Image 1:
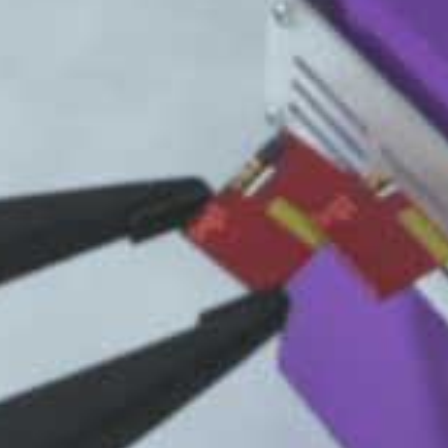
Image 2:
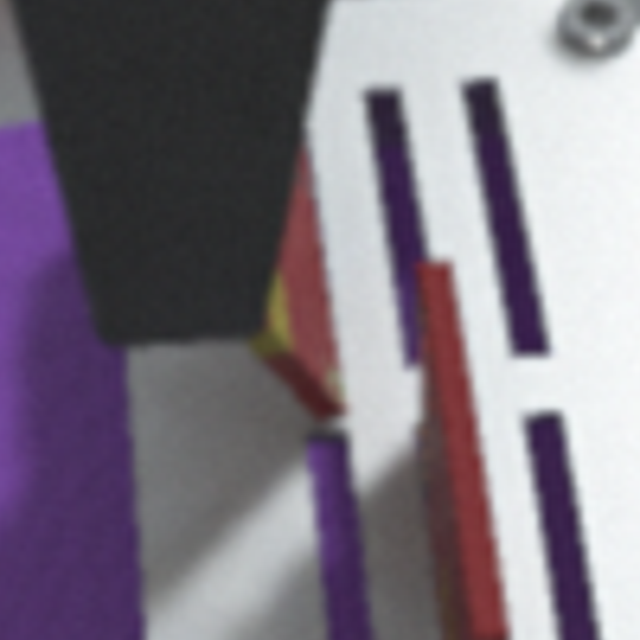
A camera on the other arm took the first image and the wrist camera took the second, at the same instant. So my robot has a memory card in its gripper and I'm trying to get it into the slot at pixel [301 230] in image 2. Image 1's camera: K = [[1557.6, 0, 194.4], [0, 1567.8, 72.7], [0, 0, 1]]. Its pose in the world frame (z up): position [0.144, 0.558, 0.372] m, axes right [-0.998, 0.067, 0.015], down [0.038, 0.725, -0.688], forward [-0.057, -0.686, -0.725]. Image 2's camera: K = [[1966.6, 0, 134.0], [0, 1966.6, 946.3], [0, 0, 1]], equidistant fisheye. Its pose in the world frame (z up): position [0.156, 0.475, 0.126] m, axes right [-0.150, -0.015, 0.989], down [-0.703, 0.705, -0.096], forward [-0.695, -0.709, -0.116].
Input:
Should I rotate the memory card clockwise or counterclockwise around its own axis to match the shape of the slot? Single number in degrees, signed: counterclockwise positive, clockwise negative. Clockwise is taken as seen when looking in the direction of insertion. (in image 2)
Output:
0
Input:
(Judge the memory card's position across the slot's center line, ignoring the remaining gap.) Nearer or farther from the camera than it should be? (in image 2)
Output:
nearer
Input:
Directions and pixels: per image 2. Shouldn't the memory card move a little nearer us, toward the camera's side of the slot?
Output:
No
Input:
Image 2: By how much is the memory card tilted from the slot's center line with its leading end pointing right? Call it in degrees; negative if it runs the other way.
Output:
+14
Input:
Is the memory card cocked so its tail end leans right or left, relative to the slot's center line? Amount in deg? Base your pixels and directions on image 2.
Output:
left, 14°
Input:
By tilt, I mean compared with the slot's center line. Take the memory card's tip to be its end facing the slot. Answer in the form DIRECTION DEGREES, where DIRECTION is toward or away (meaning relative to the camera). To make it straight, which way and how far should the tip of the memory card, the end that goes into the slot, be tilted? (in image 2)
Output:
toward 11
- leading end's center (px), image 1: [327, 159]
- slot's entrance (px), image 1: [325, 141]
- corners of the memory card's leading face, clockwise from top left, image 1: [284, 125], [370, 188], [371, 193], [285, 130]
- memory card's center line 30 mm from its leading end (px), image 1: [227, 260]
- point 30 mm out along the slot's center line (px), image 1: [205, 203]
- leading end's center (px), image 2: [309, 256]
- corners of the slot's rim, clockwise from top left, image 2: [263, 99], [303, 94], [342, 376], [298, 380]
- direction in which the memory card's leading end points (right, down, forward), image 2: [0.36, 0.05, 0.93]
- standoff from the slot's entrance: 3 mm
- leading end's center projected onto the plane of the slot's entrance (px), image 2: [311, 277]
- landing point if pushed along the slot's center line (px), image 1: [337, 153]
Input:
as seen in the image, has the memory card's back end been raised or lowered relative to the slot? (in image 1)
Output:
it's been lowered.
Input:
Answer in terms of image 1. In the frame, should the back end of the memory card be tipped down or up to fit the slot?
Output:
up
